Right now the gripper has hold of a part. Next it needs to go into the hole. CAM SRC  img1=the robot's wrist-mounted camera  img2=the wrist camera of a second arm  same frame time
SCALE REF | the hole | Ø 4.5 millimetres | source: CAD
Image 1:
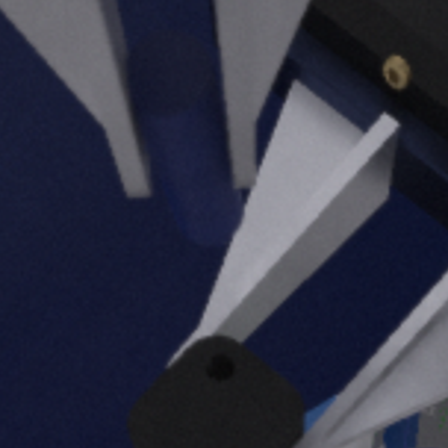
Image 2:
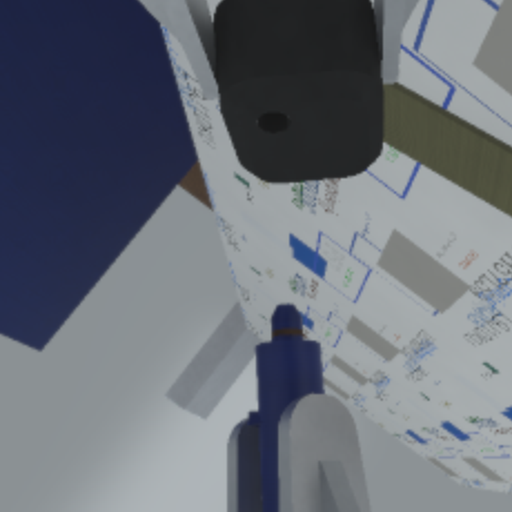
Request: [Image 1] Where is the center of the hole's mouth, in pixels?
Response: (220, 367)
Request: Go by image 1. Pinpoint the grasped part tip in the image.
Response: (218, 238)
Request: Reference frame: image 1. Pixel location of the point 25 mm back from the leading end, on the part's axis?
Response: (171, 87)
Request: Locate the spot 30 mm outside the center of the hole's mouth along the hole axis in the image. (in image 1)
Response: (198, 249)
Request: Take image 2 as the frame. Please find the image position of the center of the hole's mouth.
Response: (274, 123)
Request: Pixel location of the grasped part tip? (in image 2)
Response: (285, 305)
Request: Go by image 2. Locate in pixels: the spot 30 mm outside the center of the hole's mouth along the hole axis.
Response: (292, 328)
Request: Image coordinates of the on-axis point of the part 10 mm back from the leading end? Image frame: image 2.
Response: (290, 383)
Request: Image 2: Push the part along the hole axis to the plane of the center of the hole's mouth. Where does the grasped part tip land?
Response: (268, 106)
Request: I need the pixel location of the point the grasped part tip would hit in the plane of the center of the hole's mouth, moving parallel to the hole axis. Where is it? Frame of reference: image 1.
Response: (234, 350)
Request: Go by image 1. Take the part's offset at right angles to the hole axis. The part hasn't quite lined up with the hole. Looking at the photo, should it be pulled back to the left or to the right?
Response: It should be pulled back to the left.
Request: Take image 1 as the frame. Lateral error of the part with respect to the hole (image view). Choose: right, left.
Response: Right
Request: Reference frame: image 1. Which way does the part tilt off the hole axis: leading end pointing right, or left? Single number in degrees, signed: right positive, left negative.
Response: 6
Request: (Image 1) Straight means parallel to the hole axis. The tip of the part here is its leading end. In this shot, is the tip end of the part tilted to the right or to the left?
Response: It's tilted to the right.
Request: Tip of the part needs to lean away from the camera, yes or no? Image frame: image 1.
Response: No
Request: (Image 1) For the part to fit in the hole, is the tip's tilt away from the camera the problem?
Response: Yes
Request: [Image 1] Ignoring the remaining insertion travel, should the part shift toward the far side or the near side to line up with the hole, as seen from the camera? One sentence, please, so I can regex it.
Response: It should shift toward the near side.
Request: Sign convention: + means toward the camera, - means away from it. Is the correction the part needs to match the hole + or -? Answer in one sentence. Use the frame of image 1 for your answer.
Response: The correction is +.
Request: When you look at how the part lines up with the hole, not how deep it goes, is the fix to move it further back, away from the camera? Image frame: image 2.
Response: Yes
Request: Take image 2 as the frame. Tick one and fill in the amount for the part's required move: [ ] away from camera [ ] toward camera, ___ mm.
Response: Away from camera, 3.5 mm
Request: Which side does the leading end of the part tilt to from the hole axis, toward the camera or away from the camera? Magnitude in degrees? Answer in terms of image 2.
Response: Toward, 6°
